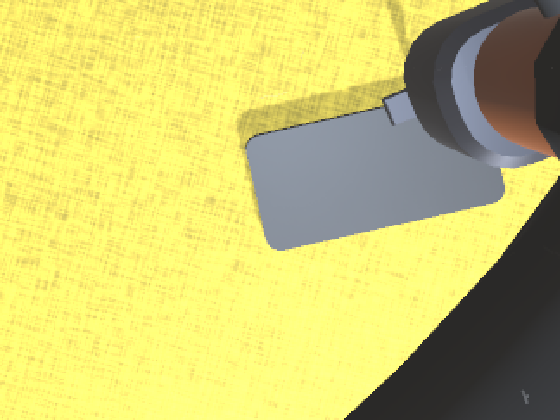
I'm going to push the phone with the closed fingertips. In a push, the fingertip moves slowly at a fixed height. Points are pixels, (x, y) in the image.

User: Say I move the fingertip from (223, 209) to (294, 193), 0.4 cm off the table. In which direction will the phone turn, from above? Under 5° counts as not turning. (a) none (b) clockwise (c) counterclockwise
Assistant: a
